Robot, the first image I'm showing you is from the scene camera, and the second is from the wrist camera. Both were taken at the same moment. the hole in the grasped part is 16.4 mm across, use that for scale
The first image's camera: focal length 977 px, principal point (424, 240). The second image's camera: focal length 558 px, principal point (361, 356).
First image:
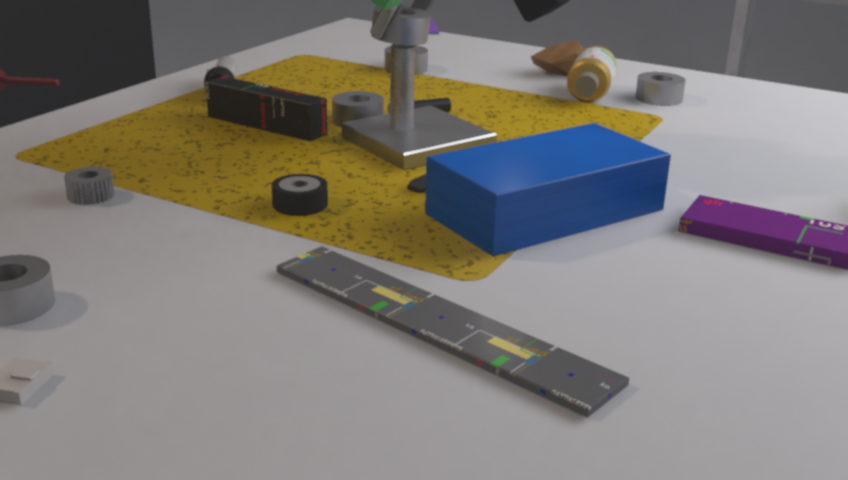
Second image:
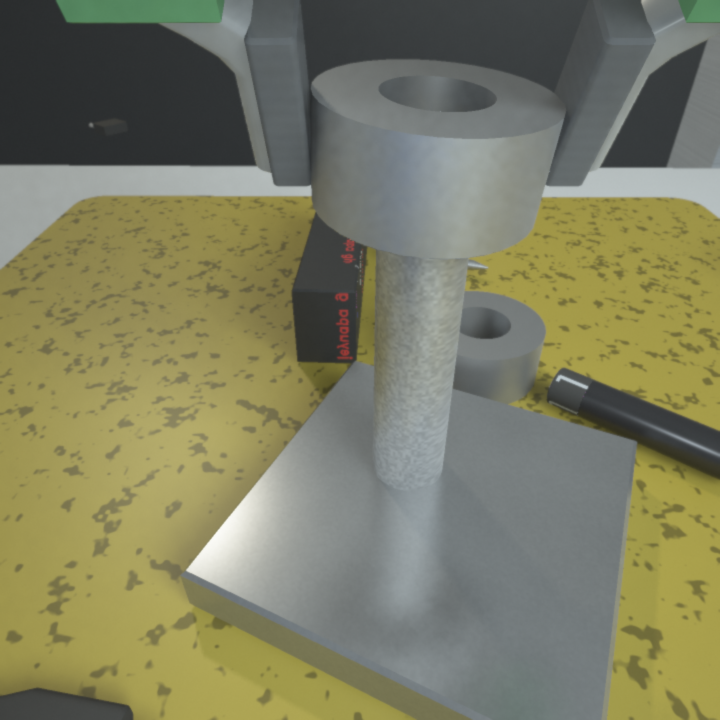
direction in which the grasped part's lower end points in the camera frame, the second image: [-0.05, 0.75, 0.66]
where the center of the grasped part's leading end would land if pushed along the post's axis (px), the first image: (399, 45)
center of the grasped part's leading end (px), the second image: (422, 201)
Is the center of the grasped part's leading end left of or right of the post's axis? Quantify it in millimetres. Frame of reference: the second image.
0 mm
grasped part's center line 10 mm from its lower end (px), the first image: (401, 21)
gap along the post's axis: 5 mm
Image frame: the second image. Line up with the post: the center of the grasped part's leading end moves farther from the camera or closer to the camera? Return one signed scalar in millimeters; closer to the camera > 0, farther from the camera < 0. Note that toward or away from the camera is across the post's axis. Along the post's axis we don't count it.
2
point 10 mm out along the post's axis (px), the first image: (403, 29)
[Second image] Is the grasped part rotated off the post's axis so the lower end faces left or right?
left
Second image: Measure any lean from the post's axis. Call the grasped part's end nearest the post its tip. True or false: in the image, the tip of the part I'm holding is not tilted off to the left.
False
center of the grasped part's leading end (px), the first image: (399, 38)
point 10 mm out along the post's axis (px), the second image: (427, 172)
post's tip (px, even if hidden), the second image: (423, 235)
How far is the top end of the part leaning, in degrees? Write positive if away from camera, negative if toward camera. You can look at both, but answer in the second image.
-4.4°
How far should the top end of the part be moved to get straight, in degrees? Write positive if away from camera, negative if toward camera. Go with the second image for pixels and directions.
+4.4°
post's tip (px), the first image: (402, 45)
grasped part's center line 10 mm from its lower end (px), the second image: (431, 137)
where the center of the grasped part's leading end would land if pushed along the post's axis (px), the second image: (420, 229)
